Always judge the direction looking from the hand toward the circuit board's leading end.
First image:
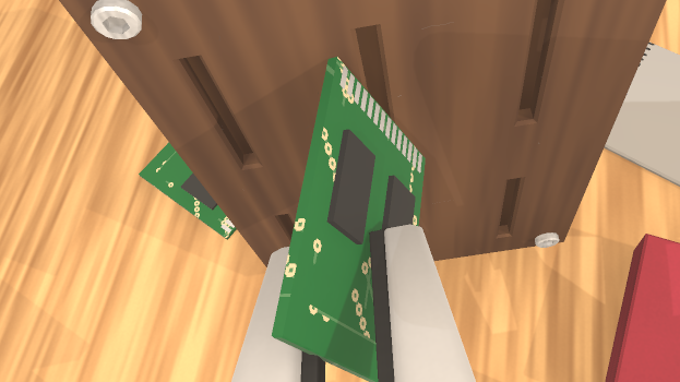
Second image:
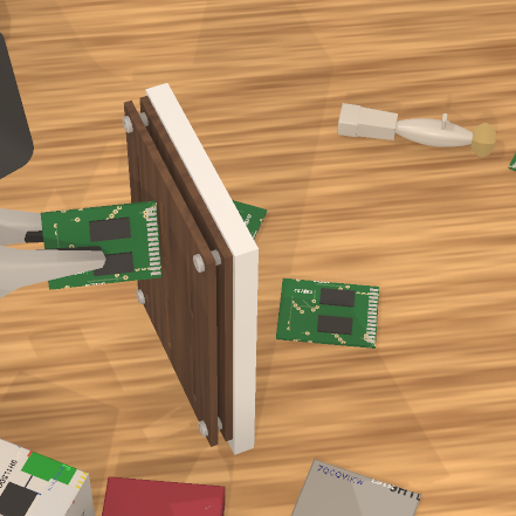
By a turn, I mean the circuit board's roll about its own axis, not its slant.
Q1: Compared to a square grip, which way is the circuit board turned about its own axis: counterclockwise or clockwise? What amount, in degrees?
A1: 17.9° counterclockwise
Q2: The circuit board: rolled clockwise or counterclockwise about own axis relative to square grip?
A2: Counterclockwise
